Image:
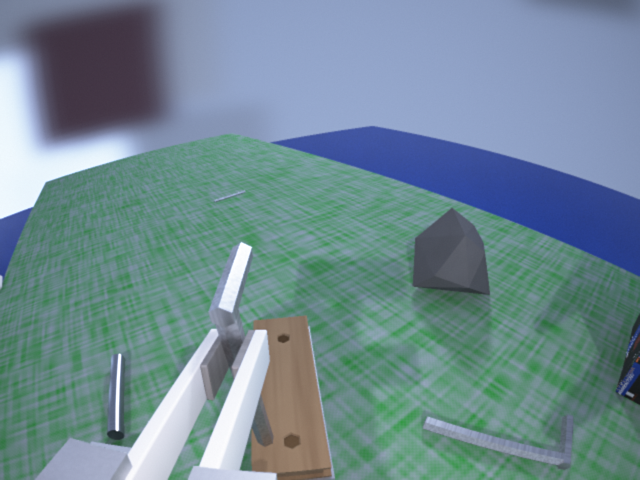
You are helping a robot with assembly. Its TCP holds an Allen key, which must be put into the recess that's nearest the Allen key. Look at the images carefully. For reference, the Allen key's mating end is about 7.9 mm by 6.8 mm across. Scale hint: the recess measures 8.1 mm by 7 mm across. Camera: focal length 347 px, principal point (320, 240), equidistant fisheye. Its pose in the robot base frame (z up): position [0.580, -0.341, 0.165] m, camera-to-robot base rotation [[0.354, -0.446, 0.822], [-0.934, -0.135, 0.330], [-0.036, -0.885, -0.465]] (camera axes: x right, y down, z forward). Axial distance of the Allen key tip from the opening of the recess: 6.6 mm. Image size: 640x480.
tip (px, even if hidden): (265, 439)
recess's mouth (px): (291, 440)
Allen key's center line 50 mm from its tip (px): (244, 376)
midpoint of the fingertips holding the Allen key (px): (240, 345)
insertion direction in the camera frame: [0.04, 0.88, 0.46]
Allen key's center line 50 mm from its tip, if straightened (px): (245, 369)
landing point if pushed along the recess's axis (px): (267, 446)
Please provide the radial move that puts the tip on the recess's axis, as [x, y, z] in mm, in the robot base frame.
[7.1, -8.8, 0.0]
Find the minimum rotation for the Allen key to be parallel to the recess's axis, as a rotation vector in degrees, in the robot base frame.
[-1, 3, 0]
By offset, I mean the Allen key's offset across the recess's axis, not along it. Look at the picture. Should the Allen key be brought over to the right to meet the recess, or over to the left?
right
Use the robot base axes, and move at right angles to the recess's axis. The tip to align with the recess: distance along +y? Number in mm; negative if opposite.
-8.8
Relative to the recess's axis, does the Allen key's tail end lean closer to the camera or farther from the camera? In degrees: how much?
closer, 3 degrees
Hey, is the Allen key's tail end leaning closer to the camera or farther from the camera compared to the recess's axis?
closer
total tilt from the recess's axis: 4 degrees
